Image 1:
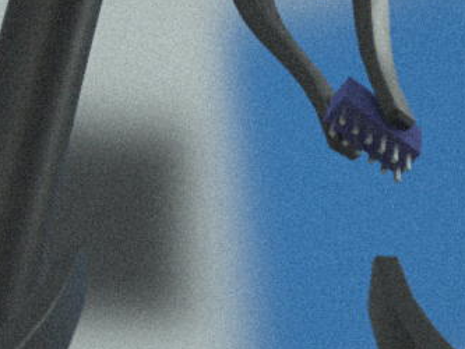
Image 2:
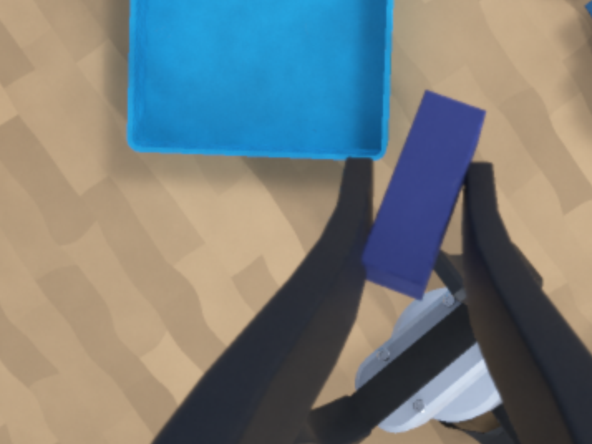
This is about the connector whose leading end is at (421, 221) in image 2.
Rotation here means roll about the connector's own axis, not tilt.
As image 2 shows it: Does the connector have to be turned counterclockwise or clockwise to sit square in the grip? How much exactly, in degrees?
counterclockwise, 18 degrees
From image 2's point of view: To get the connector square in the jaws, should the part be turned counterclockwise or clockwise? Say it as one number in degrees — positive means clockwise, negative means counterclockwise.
-18
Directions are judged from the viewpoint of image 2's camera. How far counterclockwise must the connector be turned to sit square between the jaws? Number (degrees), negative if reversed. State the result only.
+18
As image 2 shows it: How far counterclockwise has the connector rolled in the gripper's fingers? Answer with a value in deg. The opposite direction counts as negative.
-18
